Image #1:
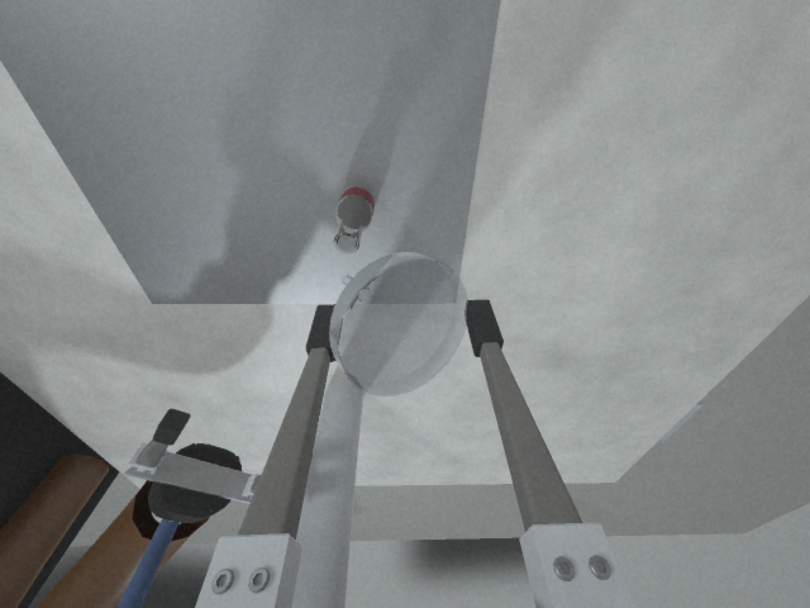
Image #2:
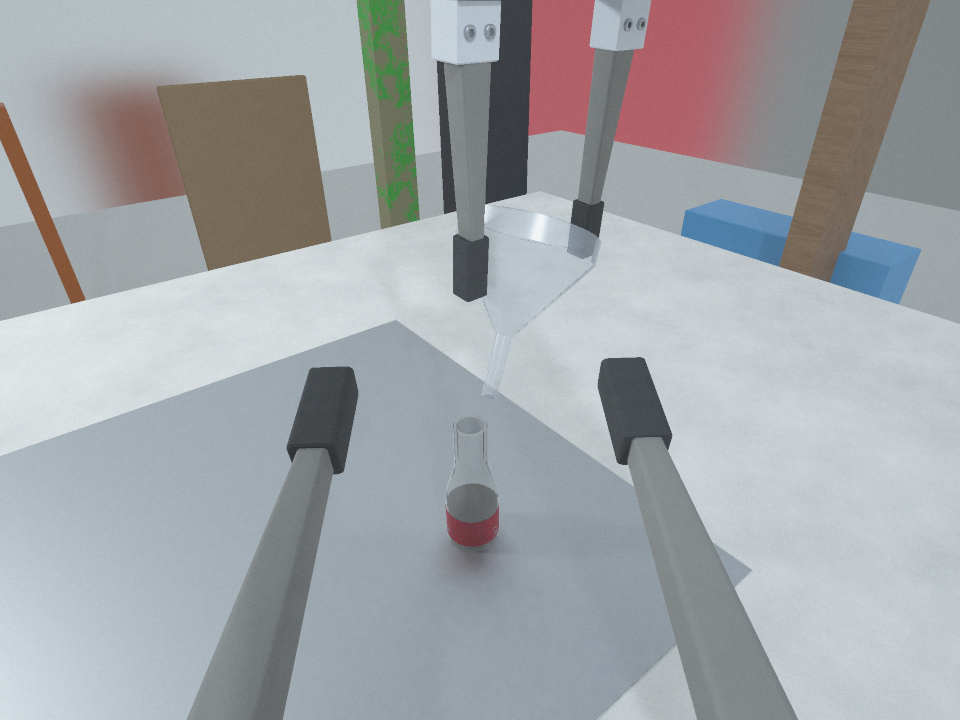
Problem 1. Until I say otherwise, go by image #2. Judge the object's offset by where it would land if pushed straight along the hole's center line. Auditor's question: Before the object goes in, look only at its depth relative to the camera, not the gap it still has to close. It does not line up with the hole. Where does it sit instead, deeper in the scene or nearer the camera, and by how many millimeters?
Nearer the camera, 9.5 mm

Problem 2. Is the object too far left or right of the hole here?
right

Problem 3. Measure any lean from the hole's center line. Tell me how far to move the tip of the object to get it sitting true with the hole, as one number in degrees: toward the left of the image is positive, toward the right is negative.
-15°

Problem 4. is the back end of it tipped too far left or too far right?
right

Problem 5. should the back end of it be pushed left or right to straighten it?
left

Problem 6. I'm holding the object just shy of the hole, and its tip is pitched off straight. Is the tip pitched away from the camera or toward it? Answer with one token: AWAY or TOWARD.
TOWARD
